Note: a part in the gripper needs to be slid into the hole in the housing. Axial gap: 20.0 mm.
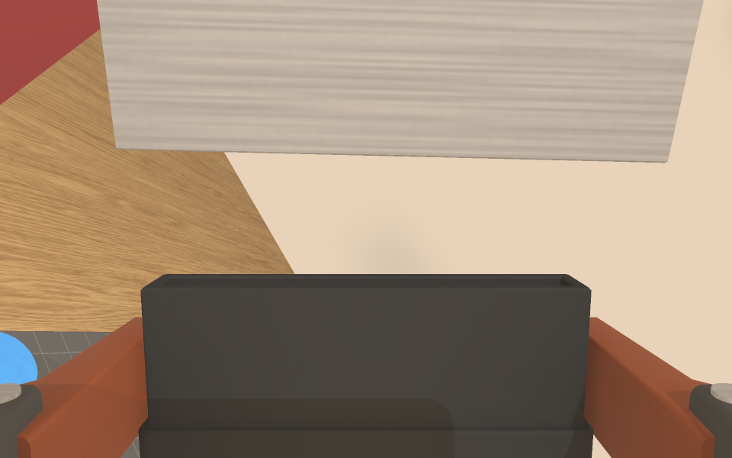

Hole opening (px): (366, 280)
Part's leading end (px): (394, 152)
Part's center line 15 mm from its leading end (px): (400, 12)
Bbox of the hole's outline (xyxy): [157, 276, 574, 285]
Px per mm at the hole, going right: 6.4
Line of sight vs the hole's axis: 76°
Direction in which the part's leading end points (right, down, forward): [-0.03, 0.94, 0.35]
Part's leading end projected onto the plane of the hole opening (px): (392, 320)

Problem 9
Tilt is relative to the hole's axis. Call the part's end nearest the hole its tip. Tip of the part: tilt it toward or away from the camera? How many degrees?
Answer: Toward, 12°

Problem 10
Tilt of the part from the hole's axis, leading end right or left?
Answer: Left

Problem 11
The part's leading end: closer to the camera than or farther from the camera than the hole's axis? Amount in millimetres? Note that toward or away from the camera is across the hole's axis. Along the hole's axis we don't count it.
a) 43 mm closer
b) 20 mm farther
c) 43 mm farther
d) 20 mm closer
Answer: d

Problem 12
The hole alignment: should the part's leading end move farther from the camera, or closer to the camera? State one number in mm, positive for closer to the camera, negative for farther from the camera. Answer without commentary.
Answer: -20

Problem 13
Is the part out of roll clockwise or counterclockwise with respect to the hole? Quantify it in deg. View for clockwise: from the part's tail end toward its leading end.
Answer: Counterclockwise, 1°
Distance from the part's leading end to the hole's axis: 20 mm
